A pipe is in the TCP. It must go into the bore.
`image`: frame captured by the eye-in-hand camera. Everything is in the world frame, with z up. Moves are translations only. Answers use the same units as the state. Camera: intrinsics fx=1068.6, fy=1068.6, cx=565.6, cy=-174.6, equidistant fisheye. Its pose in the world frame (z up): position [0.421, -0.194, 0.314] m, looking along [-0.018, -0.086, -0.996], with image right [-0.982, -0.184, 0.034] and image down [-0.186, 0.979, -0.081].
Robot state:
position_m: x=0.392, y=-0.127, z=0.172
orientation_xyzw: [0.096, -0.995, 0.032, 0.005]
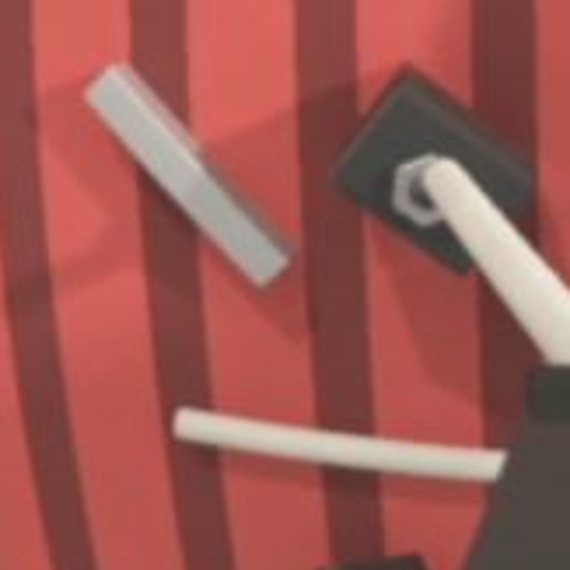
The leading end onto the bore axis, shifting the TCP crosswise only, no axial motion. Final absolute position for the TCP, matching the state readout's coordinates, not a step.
x=0.395, y=-0.119, z=0.172
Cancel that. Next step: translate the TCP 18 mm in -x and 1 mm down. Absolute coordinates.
x=0.374, y=-0.127, z=0.171
